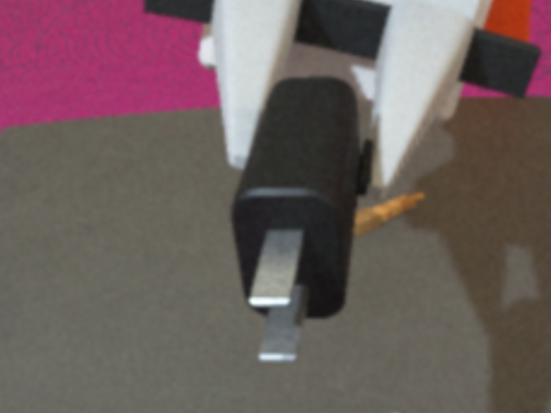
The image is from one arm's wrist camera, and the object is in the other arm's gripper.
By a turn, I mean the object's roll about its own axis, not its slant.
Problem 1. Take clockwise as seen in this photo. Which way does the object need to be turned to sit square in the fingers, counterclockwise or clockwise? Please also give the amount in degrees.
15.5° clockwise
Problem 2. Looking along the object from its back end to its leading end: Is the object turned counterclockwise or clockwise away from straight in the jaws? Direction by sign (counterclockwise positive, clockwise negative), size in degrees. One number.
-15.5
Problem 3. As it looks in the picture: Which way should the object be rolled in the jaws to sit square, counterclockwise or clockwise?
clockwise
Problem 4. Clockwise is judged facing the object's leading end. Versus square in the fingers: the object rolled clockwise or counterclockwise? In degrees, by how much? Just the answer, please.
15.5° counterclockwise
